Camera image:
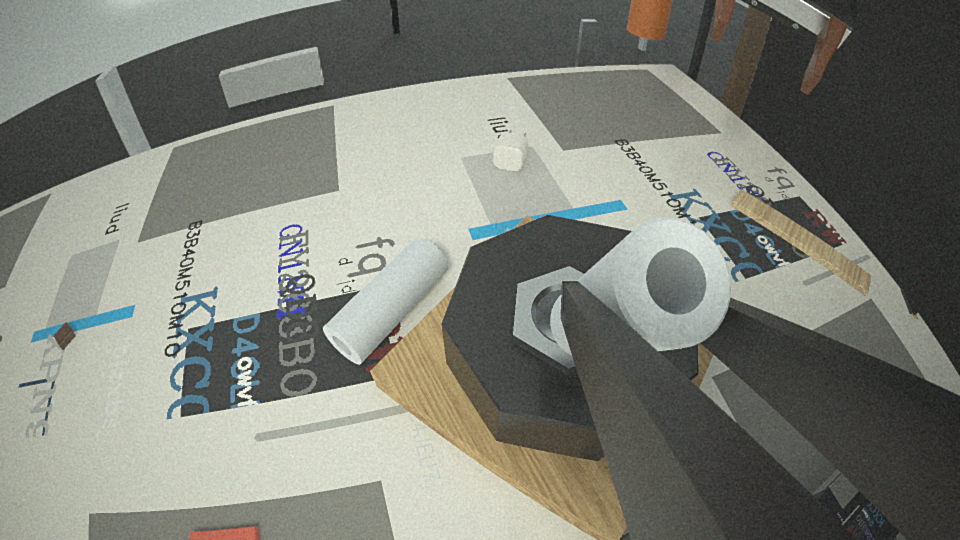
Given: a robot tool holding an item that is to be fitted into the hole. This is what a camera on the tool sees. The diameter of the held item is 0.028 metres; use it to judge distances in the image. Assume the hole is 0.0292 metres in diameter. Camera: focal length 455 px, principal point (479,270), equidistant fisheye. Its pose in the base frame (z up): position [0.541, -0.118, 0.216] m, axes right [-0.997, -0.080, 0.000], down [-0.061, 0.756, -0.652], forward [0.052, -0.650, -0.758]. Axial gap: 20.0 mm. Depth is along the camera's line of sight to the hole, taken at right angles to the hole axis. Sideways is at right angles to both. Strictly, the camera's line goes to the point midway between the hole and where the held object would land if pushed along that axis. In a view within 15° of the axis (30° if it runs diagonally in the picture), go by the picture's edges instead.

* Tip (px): (587,321)
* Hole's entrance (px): (569,313)
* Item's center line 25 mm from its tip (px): (606,312)
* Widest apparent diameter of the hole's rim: 68 px
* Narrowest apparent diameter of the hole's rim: 54 px
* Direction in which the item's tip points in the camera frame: [-0.02, 0.21, 0.98]
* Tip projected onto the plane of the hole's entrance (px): (578,349)
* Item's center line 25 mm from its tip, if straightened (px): (601,277)
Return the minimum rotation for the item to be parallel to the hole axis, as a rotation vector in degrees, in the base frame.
[28, 3, 0]
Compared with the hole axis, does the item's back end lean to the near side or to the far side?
Near side
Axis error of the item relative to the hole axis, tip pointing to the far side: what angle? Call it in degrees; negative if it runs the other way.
26
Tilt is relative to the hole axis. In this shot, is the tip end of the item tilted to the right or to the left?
It's tilted to the left.
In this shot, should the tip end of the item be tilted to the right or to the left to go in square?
It should be tilted to the right.
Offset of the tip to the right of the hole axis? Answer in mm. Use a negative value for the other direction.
7.7
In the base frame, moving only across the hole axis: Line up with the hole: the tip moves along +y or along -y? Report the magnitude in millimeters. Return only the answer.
17.6 mm -y
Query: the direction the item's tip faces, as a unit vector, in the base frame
[0.05, -0.47, -0.88]
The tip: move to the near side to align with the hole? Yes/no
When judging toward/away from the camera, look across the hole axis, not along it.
No
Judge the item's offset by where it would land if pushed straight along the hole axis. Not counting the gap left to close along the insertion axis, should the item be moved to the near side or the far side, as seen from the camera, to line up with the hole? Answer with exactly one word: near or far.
far
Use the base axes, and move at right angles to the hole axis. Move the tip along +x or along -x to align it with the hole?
+x
